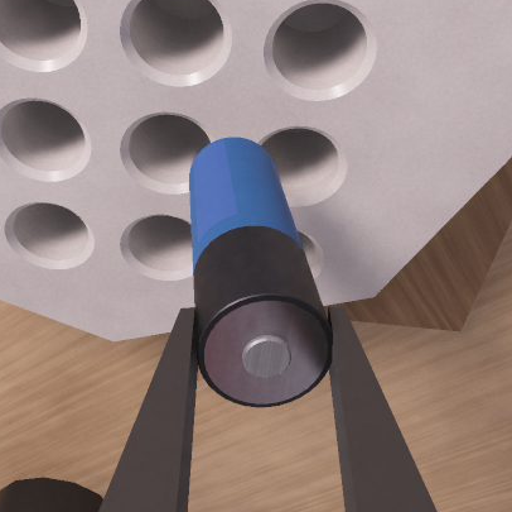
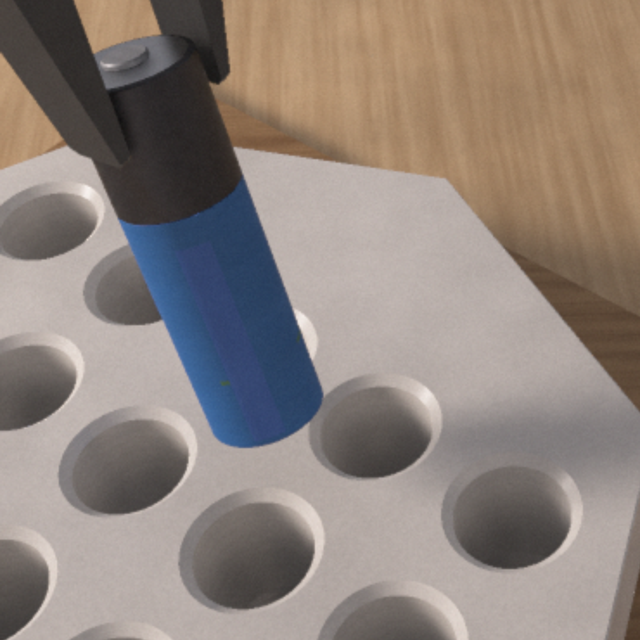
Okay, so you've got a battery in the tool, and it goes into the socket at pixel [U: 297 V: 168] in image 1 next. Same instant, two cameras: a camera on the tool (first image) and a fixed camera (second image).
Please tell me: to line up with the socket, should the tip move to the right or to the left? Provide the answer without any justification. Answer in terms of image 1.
Right
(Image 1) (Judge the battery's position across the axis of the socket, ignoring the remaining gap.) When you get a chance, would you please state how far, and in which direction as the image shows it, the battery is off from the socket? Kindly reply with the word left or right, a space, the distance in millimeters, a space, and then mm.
left 16.2 mm
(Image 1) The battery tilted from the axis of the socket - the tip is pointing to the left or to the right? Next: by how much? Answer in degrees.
Left, 7°
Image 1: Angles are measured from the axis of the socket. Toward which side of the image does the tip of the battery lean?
Left
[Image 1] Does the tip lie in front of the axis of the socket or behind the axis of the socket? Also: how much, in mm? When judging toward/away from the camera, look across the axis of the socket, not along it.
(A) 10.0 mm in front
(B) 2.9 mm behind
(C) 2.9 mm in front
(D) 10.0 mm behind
A
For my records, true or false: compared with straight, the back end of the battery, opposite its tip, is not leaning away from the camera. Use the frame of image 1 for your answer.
True
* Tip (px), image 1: [232, 178]
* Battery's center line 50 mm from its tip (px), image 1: [253, 285]
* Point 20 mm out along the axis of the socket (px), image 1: [299, 216]
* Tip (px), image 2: [268, 410]
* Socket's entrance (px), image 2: [375, 425]
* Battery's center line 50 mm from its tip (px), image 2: [172, 175]
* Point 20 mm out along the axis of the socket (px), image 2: [361, 361]
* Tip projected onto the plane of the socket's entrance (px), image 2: [285, 465]
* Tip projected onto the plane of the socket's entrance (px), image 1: [235, 136]
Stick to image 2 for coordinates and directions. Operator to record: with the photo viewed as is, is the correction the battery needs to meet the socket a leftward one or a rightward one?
Rightward
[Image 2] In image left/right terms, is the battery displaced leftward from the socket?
Yes
